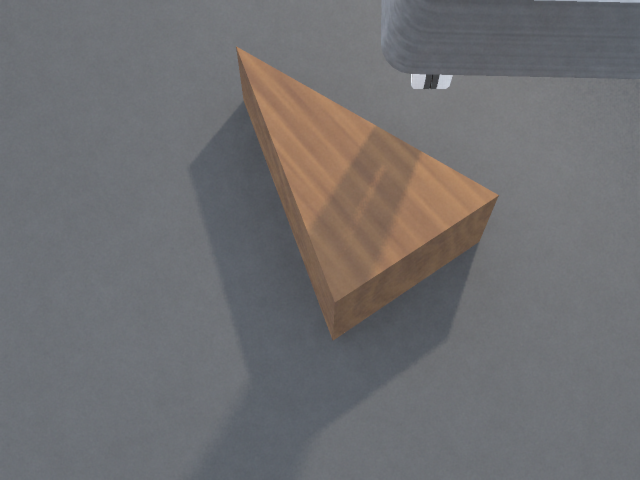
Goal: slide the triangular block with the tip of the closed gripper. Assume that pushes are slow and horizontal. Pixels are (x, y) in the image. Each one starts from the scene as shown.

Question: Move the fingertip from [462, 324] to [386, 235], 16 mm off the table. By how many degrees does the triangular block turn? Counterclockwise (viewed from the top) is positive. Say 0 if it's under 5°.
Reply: 0

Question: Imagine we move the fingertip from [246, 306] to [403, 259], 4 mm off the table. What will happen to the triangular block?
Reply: It slides, and turns counterclockwise by about 40° (seen from above).

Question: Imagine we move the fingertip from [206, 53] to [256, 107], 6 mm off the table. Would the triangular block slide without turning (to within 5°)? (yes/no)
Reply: yes

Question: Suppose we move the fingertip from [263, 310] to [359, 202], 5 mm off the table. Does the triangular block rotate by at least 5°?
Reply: Yes.

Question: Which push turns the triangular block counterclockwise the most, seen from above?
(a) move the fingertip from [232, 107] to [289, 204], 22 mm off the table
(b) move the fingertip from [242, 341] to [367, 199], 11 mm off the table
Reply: (b)
